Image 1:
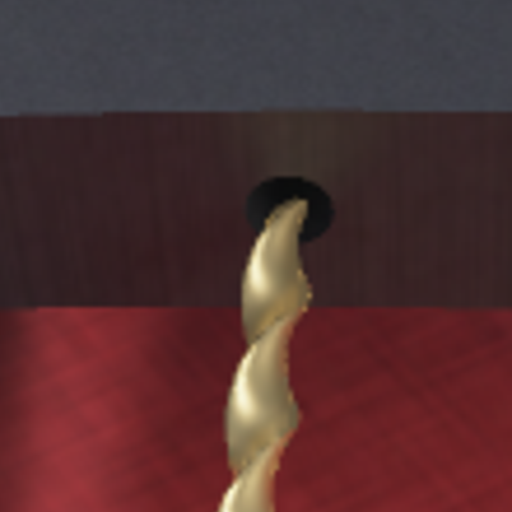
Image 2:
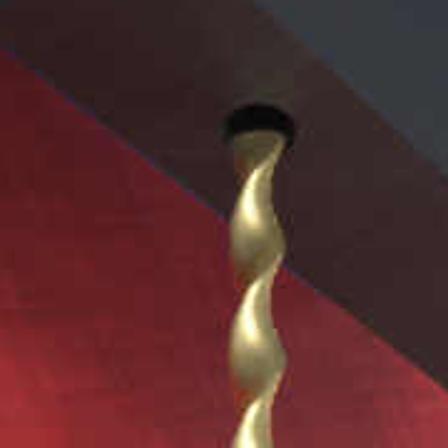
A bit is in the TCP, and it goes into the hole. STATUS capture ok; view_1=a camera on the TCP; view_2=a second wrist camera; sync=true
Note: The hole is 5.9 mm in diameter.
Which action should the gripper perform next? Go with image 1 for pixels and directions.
It's lined up and straight, so push it straight in.
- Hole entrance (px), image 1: [289, 210]
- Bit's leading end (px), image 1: [284, 220]
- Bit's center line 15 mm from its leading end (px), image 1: [267, 378]
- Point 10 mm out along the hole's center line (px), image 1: [278, 311]
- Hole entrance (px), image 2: [259, 132]
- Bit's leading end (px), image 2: [257, 140]
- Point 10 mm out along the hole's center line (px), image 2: [258, 229]
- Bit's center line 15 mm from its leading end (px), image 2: [256, 290]
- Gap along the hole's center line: 1.1 mm
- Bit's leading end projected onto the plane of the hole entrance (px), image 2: [257, 130]
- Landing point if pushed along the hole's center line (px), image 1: [285, 210]
